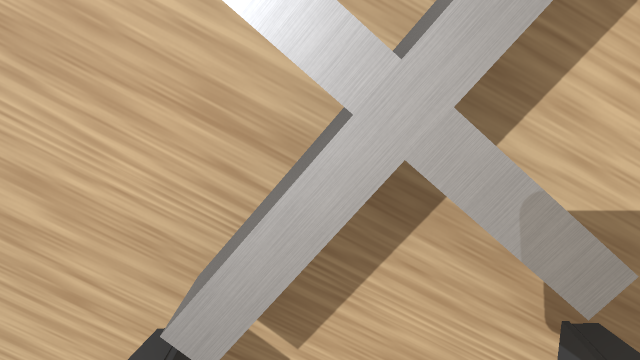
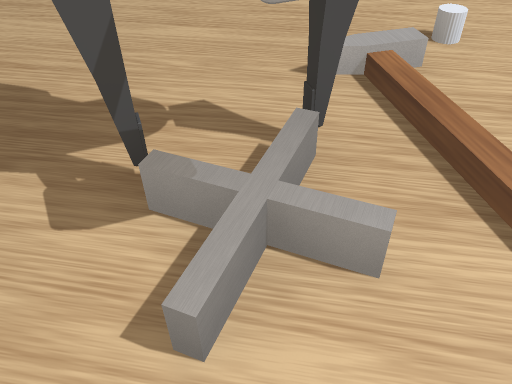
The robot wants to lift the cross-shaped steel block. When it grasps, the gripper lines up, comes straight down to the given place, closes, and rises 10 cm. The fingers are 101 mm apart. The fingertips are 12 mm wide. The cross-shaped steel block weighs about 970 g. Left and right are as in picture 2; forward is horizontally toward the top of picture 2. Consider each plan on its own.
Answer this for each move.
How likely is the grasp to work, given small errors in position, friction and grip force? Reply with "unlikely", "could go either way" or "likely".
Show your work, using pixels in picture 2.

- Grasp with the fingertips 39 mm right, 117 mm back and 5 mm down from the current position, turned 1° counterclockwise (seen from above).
Open fingertips: [195, 345] and [411, 272]
Their height above the table: 10 mm
Way in: a finger hits the cross-shaped steel block at [188, 315].
Answer: unlikely

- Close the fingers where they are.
Open fingertips: [148, 158] and [305, 125]
Their height above the table: 15 mm
Way in: clear.
The fingers overlap it by 17 mm from their tips.
They only catch its edge, so the first finger pushes it aside.
Answer: unlikely
